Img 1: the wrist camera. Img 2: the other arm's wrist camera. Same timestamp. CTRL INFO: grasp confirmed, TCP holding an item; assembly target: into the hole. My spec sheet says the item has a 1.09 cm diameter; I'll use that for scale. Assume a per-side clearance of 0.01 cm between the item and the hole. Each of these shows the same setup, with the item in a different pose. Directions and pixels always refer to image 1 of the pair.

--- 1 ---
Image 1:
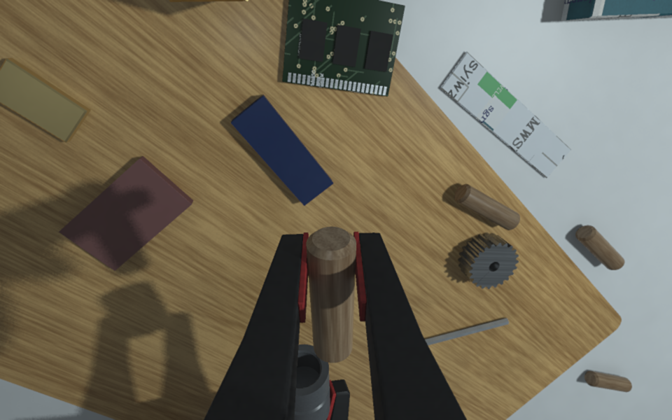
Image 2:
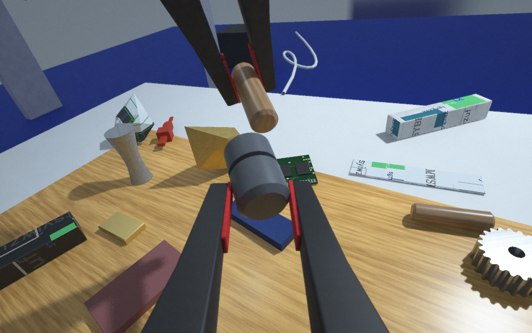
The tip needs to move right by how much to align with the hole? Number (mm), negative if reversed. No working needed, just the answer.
-9.4
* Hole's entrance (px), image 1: (301, 368)
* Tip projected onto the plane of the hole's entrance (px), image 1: (333, 368)
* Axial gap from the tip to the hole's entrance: 10.1 mm

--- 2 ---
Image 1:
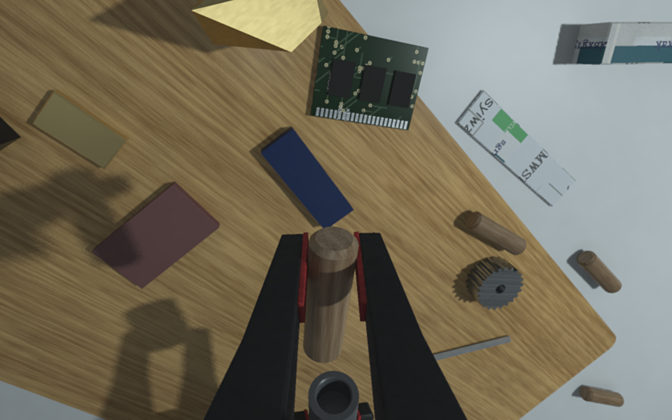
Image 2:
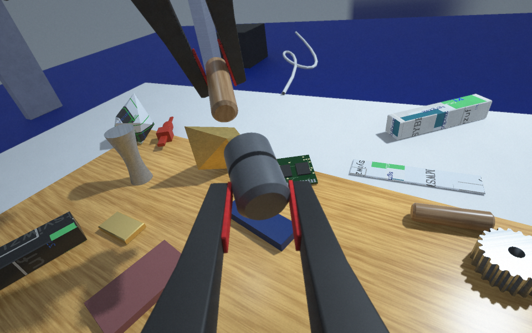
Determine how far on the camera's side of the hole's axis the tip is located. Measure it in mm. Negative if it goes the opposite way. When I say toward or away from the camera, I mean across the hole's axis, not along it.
0.0
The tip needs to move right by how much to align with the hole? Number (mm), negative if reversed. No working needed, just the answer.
+3.6
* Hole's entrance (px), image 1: (333, 394)
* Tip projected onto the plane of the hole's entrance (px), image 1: (322, 394)
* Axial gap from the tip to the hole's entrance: 25.0 mm

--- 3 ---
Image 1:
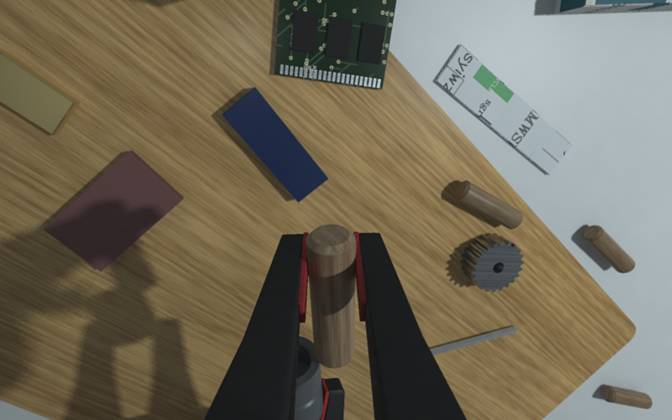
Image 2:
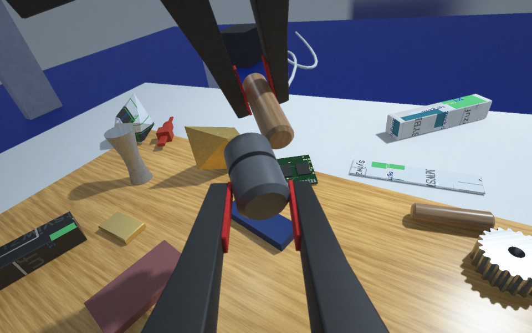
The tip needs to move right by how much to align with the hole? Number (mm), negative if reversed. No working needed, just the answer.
-12.1
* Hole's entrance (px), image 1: (289, 360)
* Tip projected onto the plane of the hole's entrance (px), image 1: (334, 355)
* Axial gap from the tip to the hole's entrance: 0.6 mm

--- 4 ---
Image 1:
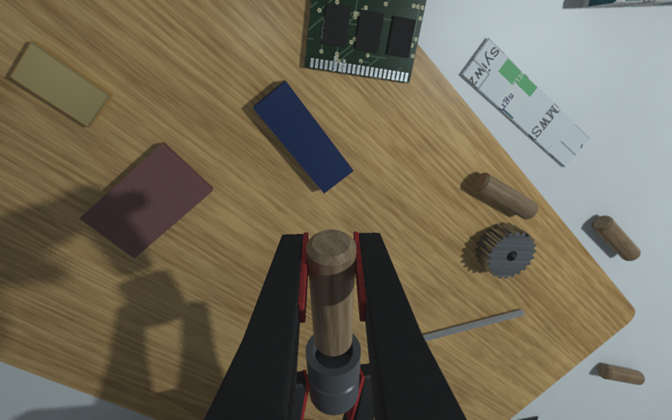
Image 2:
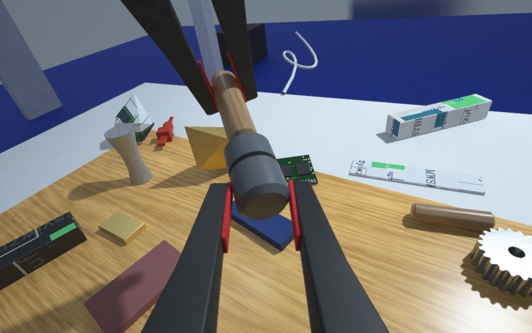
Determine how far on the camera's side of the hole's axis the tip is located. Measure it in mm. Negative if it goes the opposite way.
+0.1
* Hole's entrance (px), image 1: (333, 349)
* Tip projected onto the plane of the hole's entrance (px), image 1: (333, 349)
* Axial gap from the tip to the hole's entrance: 4.5 mm

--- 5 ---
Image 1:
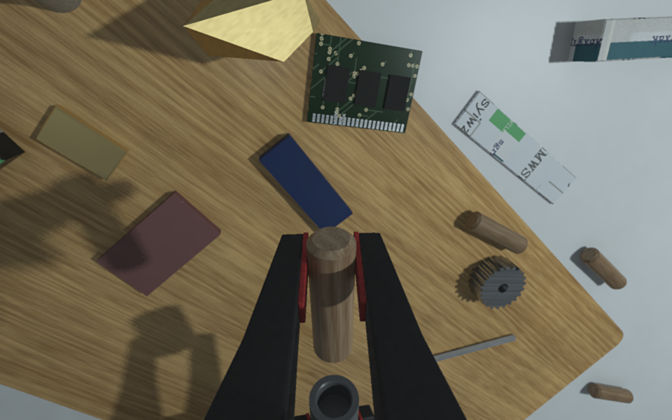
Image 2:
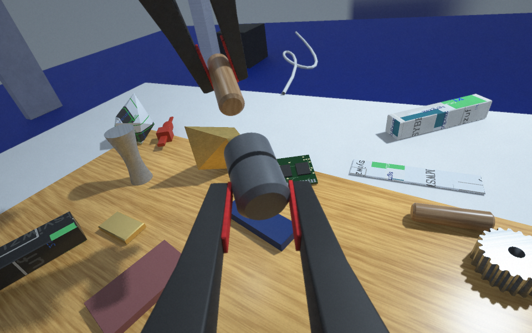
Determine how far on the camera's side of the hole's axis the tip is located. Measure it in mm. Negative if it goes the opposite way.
0.0
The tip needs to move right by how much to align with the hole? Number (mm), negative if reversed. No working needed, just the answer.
0.0
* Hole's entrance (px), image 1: (334, 398)
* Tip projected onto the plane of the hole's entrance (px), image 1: (334, 398)
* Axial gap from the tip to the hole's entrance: 27.5 mm

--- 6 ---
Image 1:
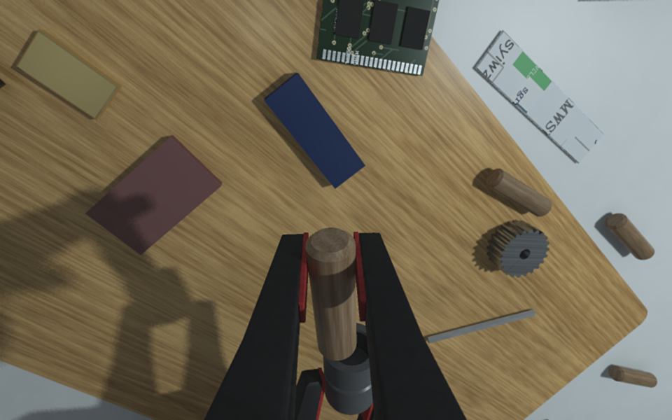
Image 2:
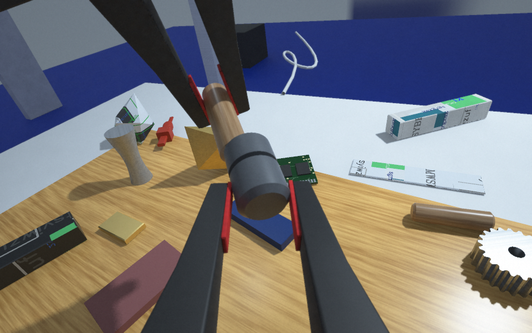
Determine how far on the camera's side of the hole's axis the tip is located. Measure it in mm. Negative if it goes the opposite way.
+0.1
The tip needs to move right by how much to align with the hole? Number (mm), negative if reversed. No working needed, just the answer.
+4.0
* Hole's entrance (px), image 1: (351, 345)
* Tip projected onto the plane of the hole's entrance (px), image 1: (337, 345)
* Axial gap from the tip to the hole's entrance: 0.4 mm
